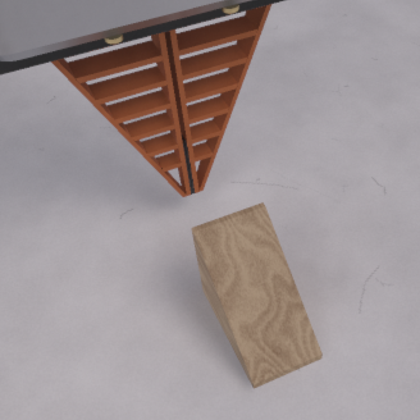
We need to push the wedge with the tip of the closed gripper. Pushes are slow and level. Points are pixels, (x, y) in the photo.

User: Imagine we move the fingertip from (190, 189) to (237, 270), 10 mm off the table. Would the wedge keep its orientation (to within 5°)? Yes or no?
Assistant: Yes
